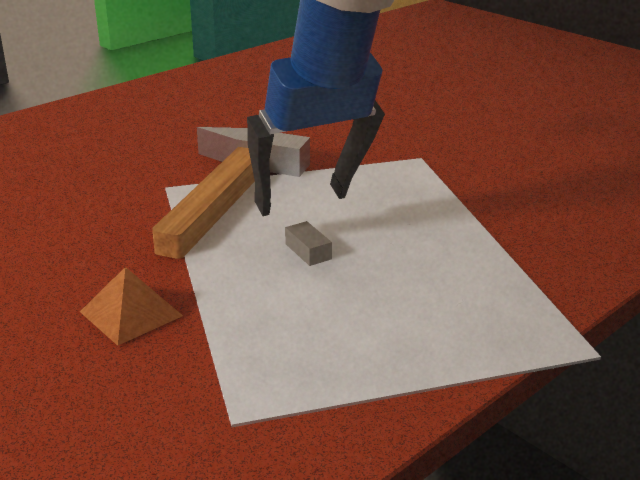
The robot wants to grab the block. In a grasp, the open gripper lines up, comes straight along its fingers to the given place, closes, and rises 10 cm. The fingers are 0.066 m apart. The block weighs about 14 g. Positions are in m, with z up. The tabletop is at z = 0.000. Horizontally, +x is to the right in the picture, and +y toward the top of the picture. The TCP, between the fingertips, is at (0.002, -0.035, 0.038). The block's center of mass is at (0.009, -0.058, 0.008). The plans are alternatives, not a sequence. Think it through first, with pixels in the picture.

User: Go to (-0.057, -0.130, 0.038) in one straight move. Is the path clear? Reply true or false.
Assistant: Path of the gripper's tip: (300, 199) to (220, 256)
Height above the table: 0.038 m to 0.038 m
Nothing is in the way.
Answer: true

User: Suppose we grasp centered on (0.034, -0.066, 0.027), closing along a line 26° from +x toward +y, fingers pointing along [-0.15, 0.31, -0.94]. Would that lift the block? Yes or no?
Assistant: Open fingertips: (301, 237) and (371, 221)
Their height above the table: 0.027 m
Way in: clear.
Between the pads: nothing. They close 0.008 m short of it.
Answer: No

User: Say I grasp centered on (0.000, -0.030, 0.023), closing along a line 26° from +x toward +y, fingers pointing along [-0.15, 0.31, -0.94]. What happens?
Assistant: Open fingertips: (263, 219) and (331, 204)
Their height above the table: 0.023 m
Way in: clear.
Between the pads: nothing. They close 0.009 m to the side of it.
Answer: The fingers miss it, and close on air.
